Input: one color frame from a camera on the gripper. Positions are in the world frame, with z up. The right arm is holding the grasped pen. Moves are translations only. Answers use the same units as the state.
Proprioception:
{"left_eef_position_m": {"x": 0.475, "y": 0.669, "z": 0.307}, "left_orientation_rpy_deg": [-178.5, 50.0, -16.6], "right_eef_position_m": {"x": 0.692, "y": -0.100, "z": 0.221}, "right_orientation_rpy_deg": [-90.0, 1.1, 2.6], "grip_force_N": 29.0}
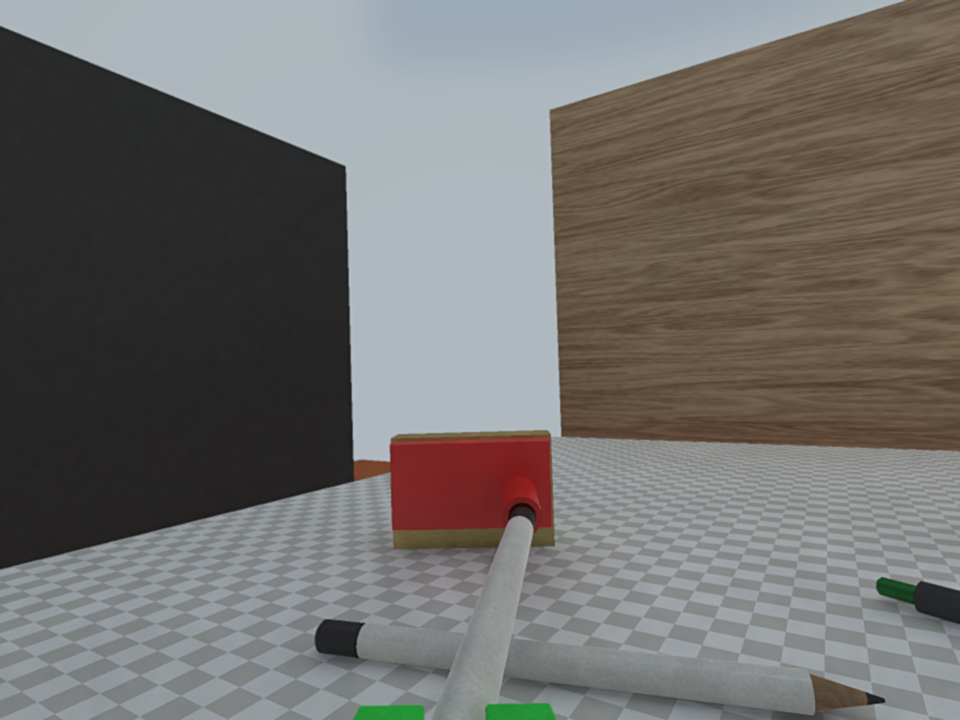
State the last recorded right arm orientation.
[-90.0, 1.1, 2.6]
